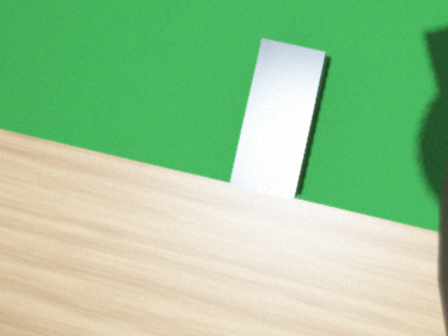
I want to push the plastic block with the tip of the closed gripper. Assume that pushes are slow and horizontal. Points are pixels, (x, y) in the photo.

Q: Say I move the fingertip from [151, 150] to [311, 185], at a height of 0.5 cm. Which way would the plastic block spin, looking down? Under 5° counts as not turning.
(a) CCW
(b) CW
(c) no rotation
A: a
